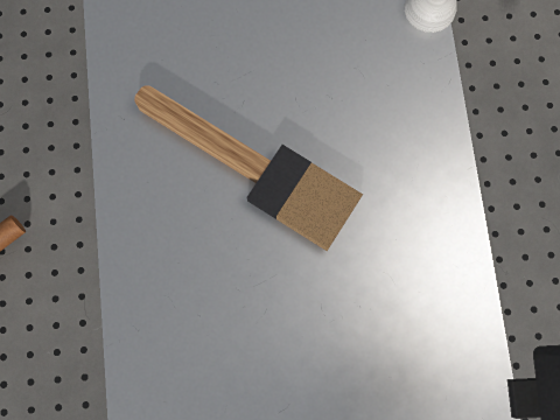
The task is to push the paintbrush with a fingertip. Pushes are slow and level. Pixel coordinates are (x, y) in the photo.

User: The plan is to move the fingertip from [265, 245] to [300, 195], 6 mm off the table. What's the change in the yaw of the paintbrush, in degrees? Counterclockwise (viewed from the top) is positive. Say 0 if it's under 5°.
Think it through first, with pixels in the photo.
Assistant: In the photo, it goes mostly up.
The center of mass is at [262, 171].
The push's line passes right of the center of mass.
Pushing up, right of the center of mass, turns it counterclockwise.
Answer: 15
